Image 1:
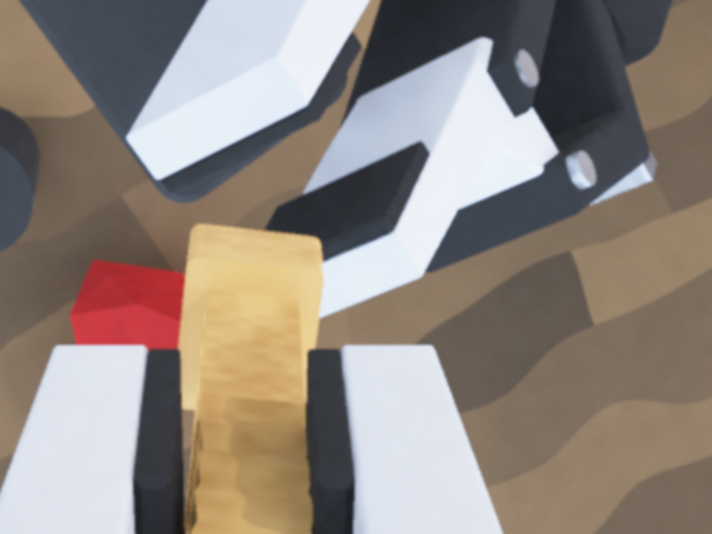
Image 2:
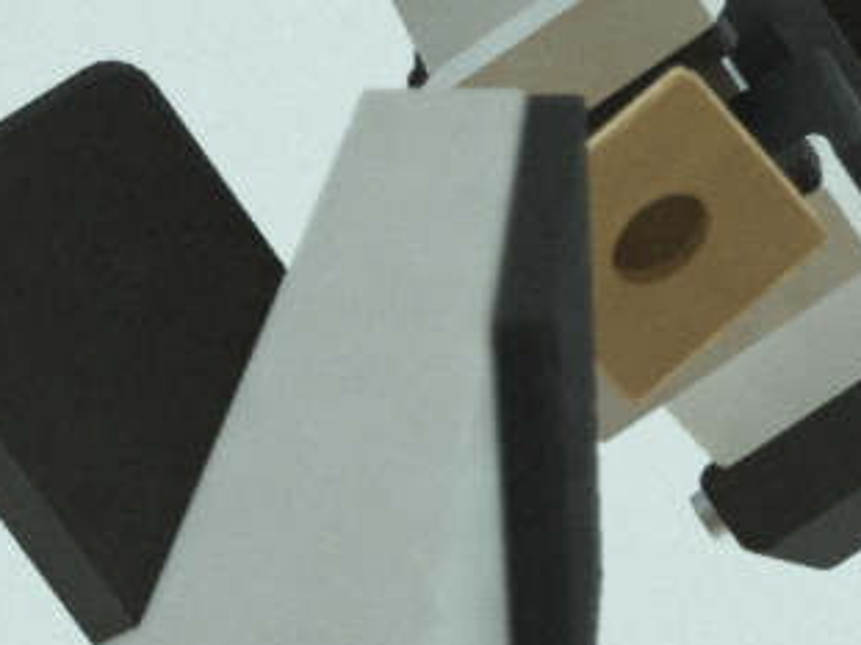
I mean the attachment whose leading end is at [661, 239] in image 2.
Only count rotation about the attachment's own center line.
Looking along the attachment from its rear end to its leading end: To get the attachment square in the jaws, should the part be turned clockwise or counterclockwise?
counterclockwise

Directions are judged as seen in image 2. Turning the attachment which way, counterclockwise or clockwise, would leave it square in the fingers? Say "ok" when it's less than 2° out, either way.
clockwise

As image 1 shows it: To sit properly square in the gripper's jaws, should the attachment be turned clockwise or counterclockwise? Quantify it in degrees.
7° counterclockwise

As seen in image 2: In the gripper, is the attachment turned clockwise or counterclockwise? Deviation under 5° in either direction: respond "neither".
counterclockwise

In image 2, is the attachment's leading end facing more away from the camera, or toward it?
toward
